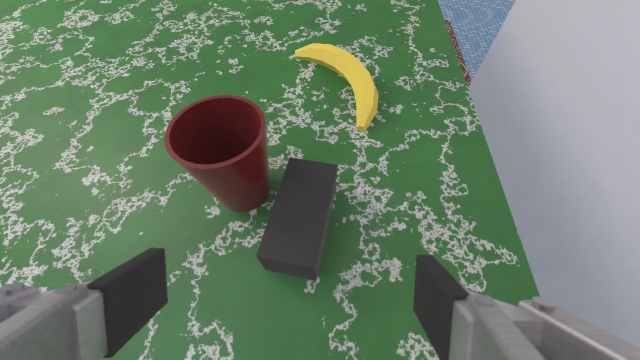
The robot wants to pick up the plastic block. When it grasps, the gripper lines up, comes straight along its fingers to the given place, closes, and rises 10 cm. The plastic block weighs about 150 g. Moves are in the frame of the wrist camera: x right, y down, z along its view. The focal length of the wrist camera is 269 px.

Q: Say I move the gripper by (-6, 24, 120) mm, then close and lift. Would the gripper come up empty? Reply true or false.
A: false

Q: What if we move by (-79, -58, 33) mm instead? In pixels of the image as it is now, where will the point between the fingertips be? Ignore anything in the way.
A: (144, 143)

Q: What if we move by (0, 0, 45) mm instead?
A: (297, 249)

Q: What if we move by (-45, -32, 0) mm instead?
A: (174, 198)

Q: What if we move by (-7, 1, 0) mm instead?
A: (272, 282)

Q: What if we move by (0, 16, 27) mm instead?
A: (295, 291)

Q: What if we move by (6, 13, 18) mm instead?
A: (305, 293)

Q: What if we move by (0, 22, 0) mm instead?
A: (289, 334)
